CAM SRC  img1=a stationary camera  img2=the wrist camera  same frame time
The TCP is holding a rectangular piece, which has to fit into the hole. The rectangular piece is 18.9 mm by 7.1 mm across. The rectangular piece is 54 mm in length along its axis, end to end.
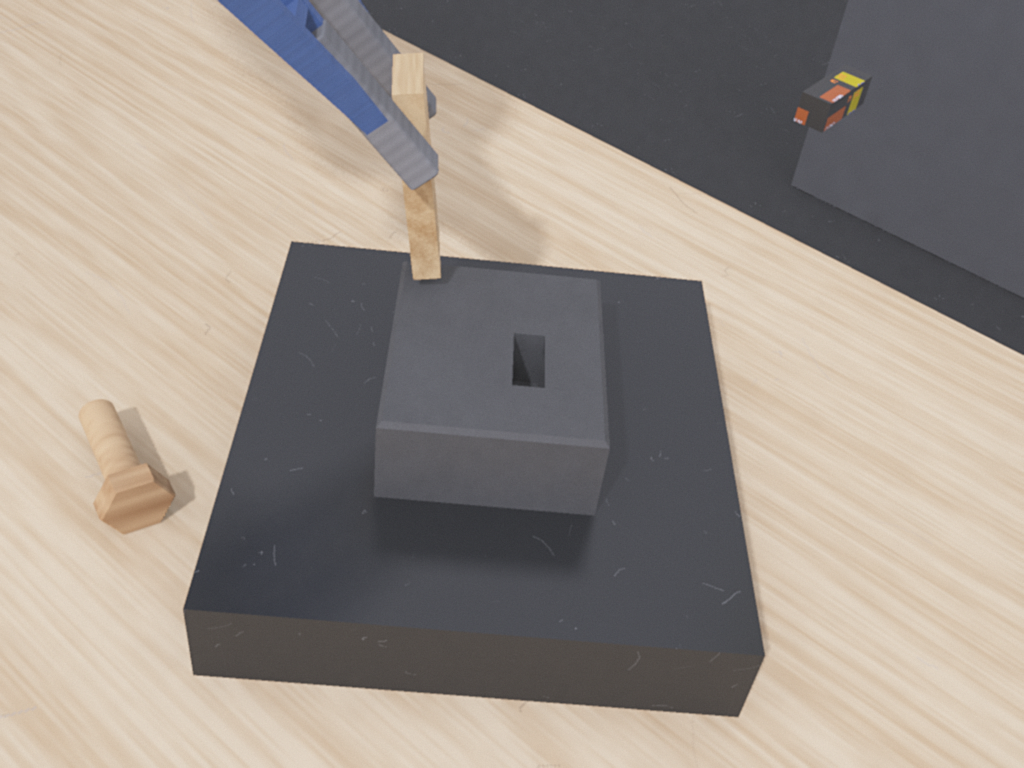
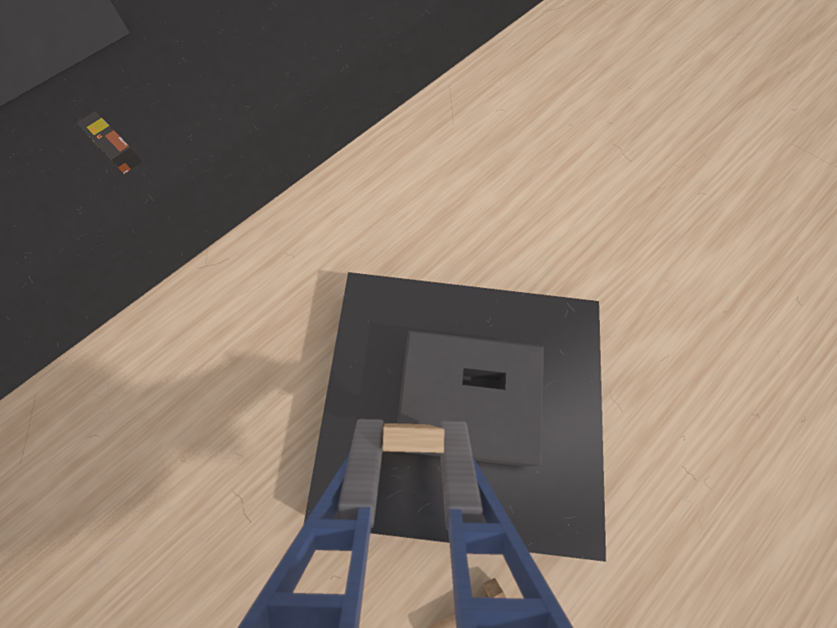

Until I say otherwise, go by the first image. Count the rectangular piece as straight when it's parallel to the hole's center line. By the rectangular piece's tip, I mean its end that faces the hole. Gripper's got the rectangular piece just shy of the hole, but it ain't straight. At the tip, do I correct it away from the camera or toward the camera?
Toward
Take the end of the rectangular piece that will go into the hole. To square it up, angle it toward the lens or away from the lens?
Toward the lens
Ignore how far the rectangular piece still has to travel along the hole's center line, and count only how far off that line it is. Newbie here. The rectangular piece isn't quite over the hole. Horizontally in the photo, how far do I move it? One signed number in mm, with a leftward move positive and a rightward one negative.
-29 mm
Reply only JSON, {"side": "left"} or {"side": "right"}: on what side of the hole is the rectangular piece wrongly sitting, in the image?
{"side": "left"}
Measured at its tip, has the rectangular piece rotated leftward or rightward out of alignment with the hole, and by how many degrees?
Rightward, 7°
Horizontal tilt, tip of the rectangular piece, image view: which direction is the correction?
Left
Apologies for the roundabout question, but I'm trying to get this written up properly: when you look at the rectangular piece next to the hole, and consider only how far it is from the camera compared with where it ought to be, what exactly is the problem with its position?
It's too far from the camera
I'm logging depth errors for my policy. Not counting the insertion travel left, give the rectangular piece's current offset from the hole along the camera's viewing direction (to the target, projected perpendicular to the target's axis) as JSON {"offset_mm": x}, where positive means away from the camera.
{"offset_mm": 32}
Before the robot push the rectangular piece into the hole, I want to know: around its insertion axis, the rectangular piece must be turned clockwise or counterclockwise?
Clockwise
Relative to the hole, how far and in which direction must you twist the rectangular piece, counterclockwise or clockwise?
Twist it 5° clockwise.
